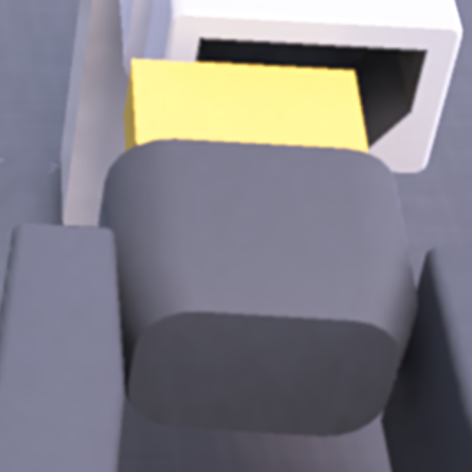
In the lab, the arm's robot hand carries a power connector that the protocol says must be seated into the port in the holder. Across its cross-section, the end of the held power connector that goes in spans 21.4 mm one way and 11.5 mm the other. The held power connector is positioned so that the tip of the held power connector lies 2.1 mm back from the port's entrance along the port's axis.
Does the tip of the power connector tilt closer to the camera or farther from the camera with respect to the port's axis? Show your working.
Tip at (233, 110)
30 mm back along its center line: (255, 319)
If it were straight, that would be at (258, 306)
The difference has a component of 12.5 px farther from the camera
At about 8.49 px/mm, that's 12.5 / 8.49 = 1.5 mm
Its rear end leans asin(1.5 / 30) = 3° that way, so its tip points closer to the camera
=> closer
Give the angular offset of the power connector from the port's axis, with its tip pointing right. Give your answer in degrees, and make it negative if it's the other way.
+1
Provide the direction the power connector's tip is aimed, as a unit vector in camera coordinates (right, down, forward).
[0.07, -0.72, 0.69]
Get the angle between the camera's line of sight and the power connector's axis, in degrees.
38 degrees
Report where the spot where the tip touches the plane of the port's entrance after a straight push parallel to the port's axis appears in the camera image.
(231, 98)
